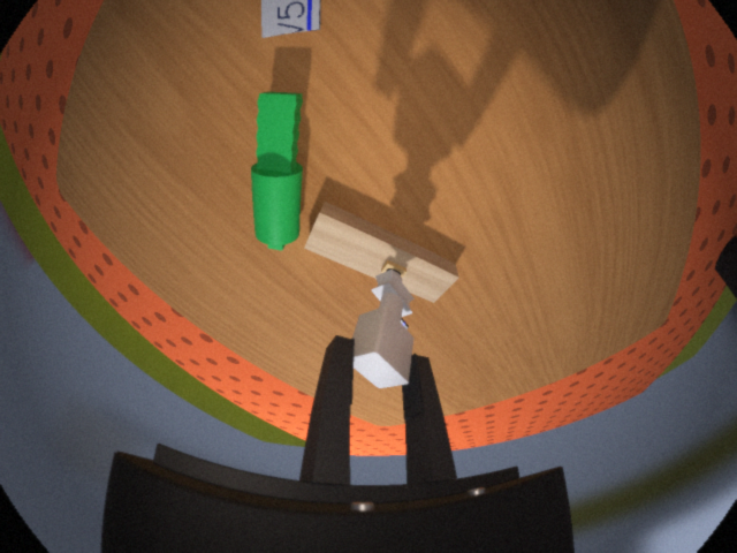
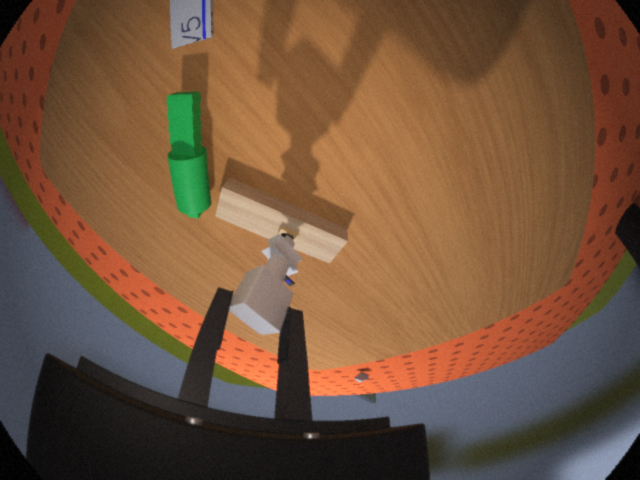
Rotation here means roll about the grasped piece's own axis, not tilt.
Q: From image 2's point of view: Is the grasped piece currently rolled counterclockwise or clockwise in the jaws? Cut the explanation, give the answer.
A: Clockwise
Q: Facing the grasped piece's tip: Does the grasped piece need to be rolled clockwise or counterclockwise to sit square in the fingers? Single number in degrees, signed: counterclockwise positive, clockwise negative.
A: -27
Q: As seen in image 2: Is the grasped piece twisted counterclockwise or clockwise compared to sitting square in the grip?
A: Clockwise
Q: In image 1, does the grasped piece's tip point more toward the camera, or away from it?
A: Away
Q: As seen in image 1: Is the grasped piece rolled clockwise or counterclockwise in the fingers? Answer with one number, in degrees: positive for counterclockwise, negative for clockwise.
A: -27
